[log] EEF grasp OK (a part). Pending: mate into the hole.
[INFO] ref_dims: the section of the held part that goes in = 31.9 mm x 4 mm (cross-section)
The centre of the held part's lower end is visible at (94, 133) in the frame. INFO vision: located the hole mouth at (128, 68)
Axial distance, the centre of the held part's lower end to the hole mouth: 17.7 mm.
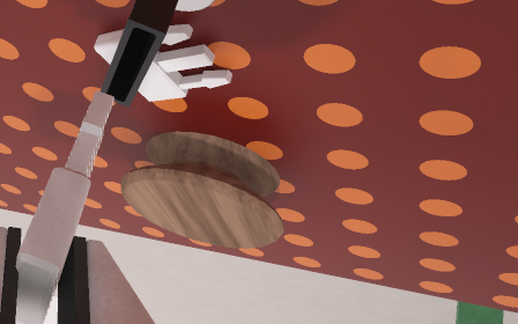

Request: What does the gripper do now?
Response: Swing the part's rear end 10.3° to the far side, pivoting on its leading end. Turn it 3.7° clockwise, as seen from its rear end. Shift the part 2 mm right. Then slide it straight in.
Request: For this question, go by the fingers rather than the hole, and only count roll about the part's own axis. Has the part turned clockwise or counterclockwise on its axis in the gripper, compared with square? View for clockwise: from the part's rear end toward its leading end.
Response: counterclockwise
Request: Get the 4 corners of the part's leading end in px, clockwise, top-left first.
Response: (95, 90), (115, 96), (92, 169), (76, 163)
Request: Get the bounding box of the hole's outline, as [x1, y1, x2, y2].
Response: [105, 26, 157, 102]
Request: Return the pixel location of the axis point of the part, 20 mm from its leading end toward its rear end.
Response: (63, 212)
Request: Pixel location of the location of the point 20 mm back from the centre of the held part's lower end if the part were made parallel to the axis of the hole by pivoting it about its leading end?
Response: (60, 218)
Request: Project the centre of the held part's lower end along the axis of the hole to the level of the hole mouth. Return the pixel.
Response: (120, 66)
